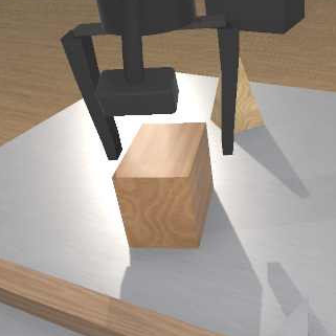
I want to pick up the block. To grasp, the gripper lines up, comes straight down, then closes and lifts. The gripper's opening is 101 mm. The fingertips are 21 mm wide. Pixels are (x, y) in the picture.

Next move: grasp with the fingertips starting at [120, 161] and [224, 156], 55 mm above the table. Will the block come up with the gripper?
Yes
